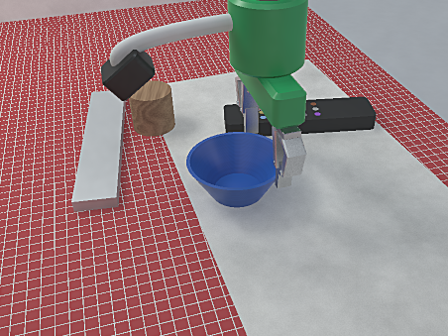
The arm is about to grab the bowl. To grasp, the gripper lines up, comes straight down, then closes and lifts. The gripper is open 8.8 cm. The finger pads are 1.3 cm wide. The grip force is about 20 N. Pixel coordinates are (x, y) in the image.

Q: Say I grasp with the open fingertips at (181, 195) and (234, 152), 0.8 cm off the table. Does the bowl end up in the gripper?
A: No.
